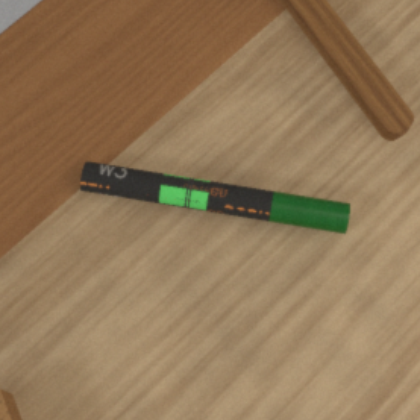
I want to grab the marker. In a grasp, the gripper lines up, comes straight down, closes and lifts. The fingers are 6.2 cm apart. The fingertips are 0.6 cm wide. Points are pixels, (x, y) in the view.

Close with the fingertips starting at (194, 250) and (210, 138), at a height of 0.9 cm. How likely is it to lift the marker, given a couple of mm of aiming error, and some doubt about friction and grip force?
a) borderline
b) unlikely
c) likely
a
